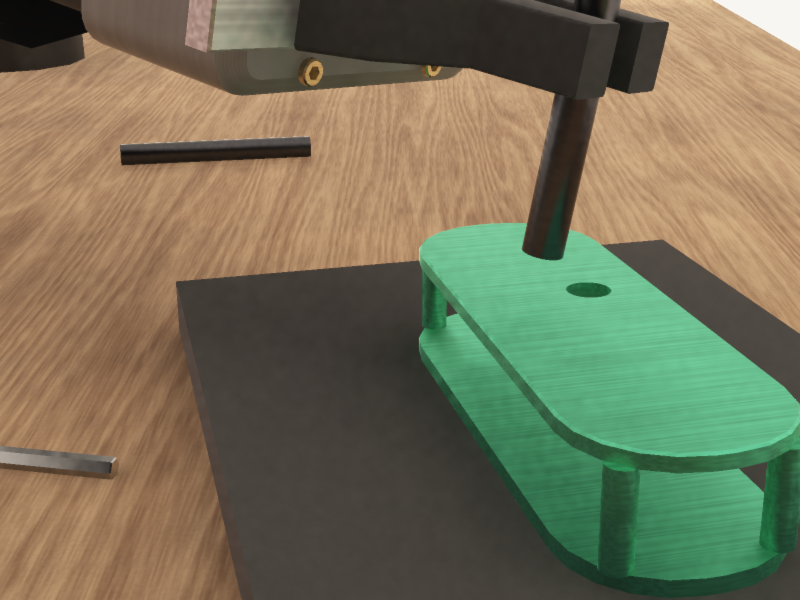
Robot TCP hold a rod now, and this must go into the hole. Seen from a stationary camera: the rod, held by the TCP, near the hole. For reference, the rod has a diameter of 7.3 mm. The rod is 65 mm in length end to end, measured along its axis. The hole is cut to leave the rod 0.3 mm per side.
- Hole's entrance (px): [588, 289]
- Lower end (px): [542, 252]
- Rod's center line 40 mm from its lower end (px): [593, 19]
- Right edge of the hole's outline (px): [611, 290]
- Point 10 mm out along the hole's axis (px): [591, 235]
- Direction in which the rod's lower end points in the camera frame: [-0.17, 0.92, 0.36]
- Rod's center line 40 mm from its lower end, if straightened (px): [550, 15]
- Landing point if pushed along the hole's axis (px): [541, 293]

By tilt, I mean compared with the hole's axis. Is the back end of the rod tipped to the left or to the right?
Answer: right

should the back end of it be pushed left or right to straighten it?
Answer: left

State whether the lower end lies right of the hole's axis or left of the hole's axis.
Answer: Left

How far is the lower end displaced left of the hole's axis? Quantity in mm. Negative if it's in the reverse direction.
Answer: 8

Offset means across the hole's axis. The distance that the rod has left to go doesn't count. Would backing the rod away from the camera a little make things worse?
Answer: No
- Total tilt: 9.9°
